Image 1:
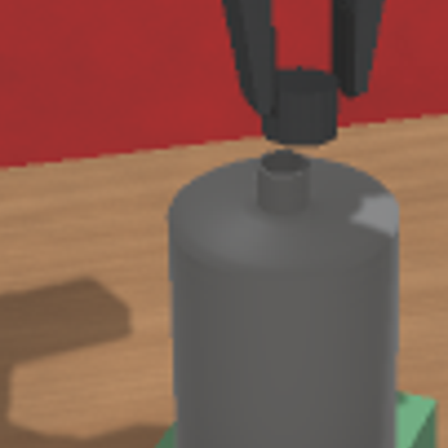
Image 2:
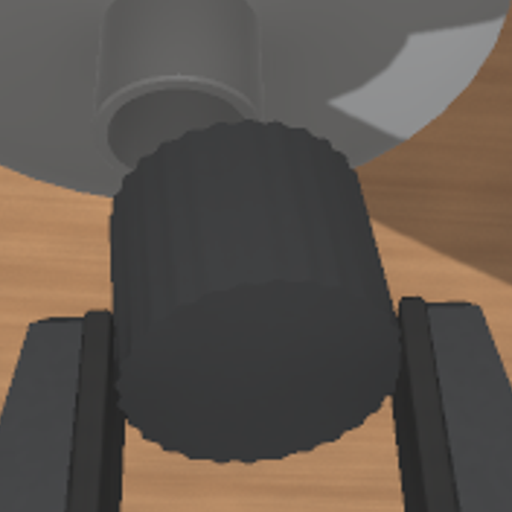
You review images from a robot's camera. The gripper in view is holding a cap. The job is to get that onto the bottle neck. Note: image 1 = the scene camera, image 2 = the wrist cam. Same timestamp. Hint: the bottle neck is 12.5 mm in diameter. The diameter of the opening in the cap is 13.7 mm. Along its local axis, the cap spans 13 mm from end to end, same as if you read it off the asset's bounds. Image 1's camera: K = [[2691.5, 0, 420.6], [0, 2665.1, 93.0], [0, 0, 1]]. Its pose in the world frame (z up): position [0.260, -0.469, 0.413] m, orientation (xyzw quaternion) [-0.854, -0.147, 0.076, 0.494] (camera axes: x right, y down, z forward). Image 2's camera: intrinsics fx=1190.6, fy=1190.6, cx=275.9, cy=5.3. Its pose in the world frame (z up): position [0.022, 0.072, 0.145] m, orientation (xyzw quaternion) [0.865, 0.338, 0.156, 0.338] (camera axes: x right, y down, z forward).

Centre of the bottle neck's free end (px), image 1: (283, 162)
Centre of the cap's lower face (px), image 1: (299, 133)
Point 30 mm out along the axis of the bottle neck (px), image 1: (281, 49)
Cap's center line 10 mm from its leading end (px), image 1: (301, 93)
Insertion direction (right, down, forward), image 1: [-0.02, 0.87, 0.50]
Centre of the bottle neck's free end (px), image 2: (178, 136)
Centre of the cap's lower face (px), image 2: (237, 215)
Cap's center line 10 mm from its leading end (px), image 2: (255, 334)
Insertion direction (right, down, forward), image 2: [-0.04, -0.69, 0.72]
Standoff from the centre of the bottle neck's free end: 7.0 mm
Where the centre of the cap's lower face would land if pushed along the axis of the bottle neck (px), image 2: (235, 135)
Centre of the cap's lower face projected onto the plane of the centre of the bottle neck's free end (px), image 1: (299, 159)
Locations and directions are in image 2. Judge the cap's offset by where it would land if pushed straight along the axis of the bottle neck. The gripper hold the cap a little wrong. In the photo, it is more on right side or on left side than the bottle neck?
Right side
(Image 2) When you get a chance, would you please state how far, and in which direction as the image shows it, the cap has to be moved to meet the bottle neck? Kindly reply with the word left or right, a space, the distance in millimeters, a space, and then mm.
left 4.1 mm
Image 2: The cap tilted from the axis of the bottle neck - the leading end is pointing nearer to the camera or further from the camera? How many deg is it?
7 deg further
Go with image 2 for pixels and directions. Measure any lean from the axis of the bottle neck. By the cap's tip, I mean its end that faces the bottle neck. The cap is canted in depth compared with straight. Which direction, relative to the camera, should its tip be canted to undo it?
Toward the camera
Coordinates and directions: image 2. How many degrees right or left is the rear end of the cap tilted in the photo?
5° right.
